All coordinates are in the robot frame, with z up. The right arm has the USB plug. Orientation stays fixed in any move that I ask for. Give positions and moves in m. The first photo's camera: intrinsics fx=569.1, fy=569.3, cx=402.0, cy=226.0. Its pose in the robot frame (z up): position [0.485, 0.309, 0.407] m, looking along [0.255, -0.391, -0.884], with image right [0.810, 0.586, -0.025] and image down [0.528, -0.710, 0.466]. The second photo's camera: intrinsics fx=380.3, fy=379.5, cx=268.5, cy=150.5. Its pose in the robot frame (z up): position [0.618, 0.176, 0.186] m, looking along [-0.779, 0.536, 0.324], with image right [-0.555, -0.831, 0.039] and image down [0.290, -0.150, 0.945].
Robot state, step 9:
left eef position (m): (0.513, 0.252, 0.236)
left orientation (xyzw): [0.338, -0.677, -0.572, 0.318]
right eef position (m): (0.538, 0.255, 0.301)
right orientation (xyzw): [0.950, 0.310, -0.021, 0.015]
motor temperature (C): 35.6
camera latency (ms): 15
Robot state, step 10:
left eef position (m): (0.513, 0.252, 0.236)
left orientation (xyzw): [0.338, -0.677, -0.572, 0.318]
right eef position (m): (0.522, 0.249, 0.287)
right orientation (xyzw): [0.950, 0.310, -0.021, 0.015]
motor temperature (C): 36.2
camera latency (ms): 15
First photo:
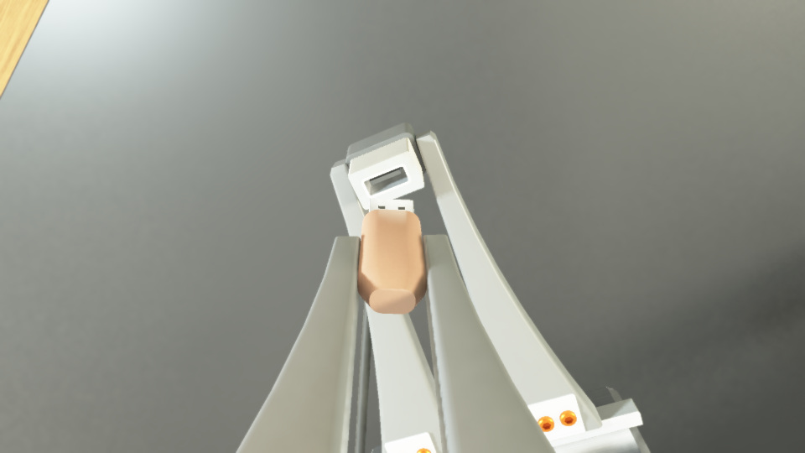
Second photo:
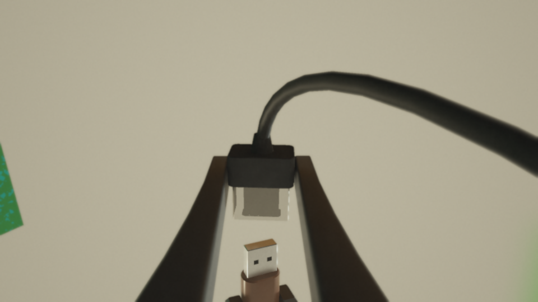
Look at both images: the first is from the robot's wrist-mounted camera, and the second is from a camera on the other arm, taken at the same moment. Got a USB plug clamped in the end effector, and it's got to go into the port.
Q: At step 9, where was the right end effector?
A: (0.538, 0.255, 0.301)

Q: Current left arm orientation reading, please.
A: [0.338, -0.677, -0.572, 0.318]

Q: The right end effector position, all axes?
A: (0.522, 0.249, 0.287)
